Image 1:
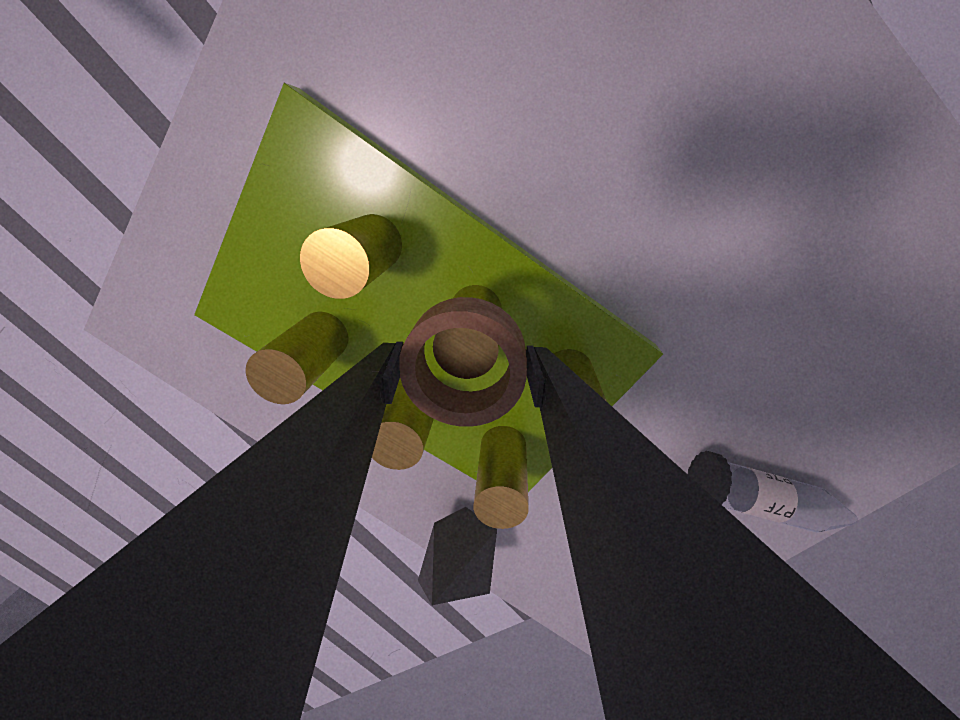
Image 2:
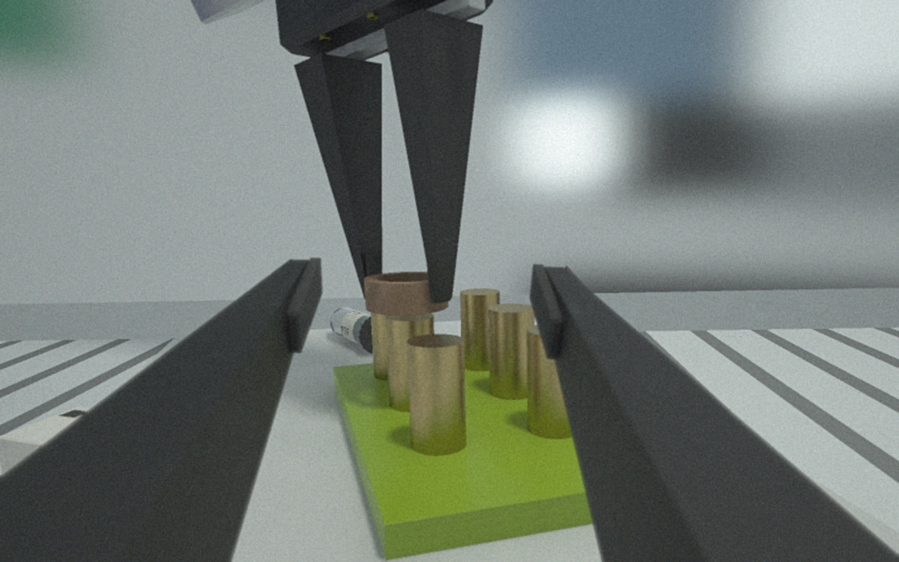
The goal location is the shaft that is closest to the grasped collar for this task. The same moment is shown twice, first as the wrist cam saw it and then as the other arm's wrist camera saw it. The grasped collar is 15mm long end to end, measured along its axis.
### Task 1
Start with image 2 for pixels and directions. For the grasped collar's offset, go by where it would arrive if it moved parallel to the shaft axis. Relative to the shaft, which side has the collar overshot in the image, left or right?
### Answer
Left
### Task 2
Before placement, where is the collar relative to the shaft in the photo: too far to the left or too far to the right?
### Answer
It's too far to the left.
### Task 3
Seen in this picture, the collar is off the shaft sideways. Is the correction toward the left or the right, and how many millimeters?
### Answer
Toward the right, 1.0 mm
